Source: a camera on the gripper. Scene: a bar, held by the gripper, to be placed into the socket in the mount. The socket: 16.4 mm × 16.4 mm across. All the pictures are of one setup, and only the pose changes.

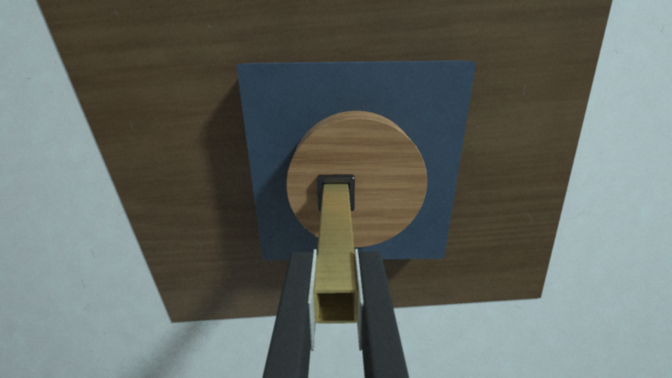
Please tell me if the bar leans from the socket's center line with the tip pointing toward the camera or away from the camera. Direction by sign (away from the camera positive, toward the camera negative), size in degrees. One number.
0.0
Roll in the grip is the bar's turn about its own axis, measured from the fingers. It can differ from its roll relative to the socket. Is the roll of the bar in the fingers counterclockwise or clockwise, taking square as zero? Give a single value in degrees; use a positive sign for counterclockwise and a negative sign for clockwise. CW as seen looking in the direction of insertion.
0.0
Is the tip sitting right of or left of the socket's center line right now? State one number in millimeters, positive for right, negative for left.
-0.1
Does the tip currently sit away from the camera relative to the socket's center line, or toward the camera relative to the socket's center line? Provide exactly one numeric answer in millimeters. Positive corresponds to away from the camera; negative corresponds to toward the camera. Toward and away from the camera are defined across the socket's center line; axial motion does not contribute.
-0.1
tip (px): (335, 195)
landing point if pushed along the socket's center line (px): (335, 195)
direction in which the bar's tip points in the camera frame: [0.00, -0.41, 0.91]

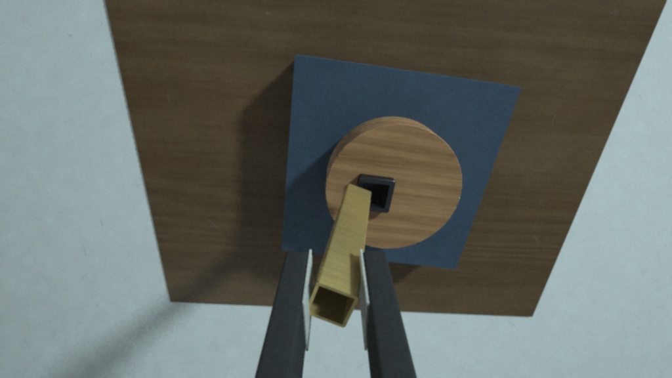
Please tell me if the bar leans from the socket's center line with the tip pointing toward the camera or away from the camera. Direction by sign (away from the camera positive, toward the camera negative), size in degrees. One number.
+3.1
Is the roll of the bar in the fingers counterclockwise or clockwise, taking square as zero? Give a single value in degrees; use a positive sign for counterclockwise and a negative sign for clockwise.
-19.2
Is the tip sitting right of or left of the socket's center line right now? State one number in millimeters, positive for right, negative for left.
-11.5
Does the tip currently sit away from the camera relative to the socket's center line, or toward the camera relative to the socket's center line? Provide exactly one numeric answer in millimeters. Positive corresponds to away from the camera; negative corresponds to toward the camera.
-3.9
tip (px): (355, 198)
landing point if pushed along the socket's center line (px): (355, 193)
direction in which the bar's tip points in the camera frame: [0.15, -0.38, 0.91]

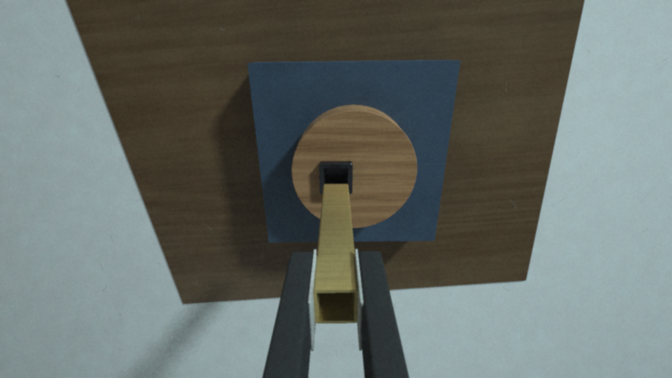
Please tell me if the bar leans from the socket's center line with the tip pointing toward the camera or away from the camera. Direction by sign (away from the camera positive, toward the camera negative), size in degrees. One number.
0.0
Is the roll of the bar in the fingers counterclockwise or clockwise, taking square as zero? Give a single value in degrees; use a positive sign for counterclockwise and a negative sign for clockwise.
0.0
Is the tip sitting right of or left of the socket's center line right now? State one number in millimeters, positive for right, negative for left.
0.0
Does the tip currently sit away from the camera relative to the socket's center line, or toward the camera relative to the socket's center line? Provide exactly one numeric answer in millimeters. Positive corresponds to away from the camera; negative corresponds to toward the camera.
0.0
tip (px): (335, 195)
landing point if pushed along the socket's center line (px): (335, 179)
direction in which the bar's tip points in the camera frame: [0.00, -0.41, 0.91]

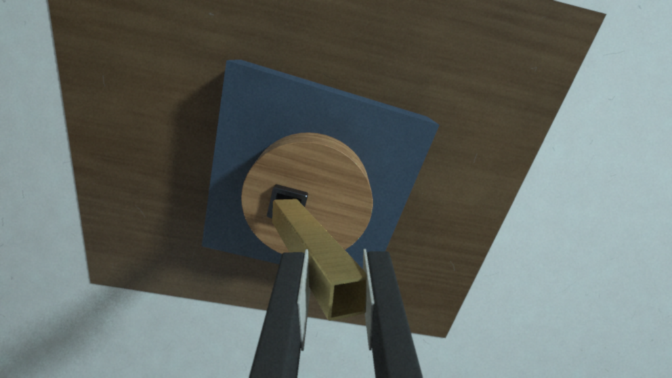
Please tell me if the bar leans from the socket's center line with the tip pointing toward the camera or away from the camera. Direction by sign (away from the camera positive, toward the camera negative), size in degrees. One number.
+14.5
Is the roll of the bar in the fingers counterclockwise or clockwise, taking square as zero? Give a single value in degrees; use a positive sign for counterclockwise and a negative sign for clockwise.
-6.3
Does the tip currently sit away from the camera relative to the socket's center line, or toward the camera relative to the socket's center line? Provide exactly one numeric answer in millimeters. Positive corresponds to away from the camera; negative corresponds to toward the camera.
-4.7
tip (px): (285, 211)
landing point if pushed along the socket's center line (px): (288, 200)
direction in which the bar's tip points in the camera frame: [-0.39, -0.27, 0.88]

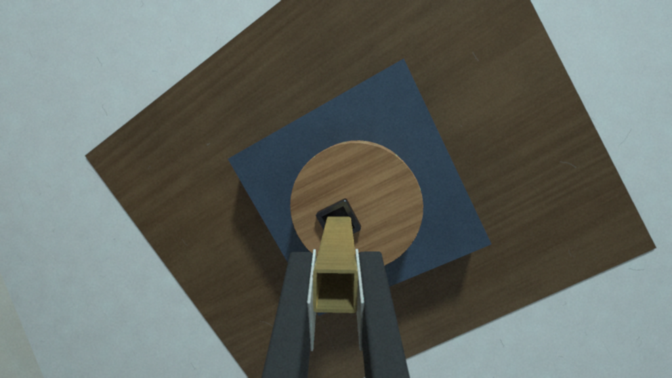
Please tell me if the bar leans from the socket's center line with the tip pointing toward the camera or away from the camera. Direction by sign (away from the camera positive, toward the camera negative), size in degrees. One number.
+7.1
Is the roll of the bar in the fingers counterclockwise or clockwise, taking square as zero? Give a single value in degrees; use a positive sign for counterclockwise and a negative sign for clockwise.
-1.1
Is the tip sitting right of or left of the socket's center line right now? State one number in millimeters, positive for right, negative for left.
+1.7
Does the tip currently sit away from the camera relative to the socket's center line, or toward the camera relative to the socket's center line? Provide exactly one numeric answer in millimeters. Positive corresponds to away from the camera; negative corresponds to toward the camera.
+1.3
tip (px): (338, 228)
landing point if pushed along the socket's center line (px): (340, 224)
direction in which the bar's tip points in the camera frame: [0.02, -0.10, 0.99]

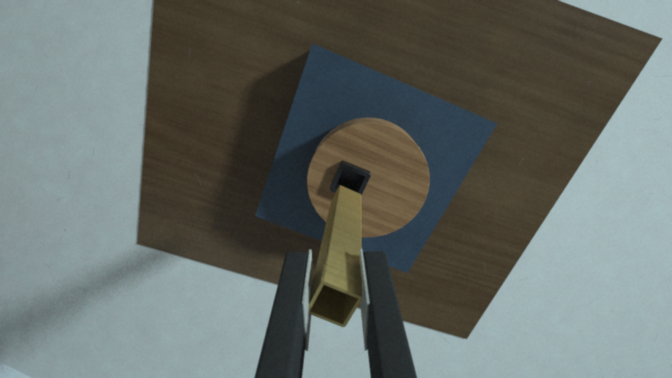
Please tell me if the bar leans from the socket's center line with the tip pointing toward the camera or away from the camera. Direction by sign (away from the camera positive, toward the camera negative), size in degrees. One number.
+0.2
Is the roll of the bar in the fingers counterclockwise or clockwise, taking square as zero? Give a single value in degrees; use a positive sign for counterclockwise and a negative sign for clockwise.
-24.4
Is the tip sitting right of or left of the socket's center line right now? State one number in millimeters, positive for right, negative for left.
-2.2
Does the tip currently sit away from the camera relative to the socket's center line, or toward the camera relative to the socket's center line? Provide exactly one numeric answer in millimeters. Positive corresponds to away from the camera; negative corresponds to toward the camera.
+0.7
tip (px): (345, 200)
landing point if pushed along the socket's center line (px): (346, 183)
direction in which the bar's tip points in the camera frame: [0.08, -0.36, 0.93]

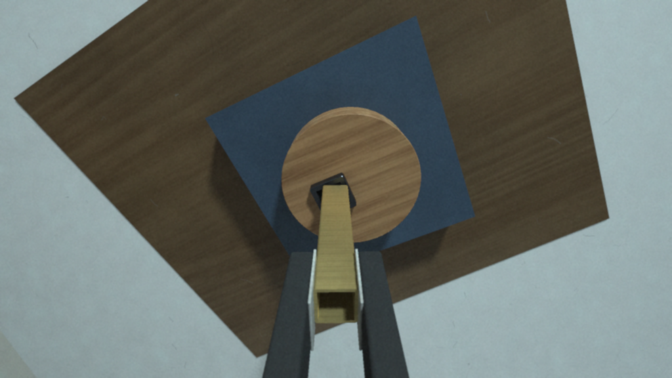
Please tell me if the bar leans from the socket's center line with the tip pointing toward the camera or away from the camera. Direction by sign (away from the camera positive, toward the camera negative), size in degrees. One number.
+0.7
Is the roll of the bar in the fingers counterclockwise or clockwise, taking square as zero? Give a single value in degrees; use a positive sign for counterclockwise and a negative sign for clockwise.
0.0
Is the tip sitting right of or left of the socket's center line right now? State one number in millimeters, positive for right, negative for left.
+1.2
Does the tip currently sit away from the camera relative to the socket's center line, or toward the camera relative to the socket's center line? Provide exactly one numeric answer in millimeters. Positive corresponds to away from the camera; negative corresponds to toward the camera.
-2.2
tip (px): (335, 196)
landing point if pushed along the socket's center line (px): (335, 194)
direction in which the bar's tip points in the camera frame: [0.00, -0.39, 0.92]

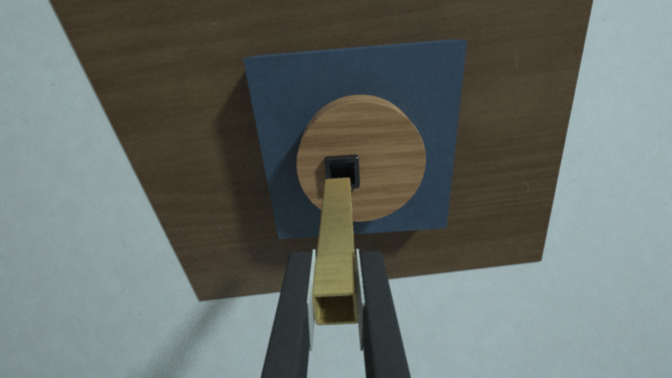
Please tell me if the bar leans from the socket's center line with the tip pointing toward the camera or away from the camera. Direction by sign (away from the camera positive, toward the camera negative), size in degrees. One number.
0.0
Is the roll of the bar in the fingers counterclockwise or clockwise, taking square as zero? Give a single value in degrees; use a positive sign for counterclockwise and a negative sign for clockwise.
+4.1
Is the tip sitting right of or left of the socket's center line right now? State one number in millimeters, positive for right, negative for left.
-3.0
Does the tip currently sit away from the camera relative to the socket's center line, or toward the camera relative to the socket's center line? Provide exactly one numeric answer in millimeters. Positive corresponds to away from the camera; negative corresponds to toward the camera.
0.0
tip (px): (338, 189)
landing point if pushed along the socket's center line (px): (337, 174)
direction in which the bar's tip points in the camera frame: [0.02, -0.46, 0.89]
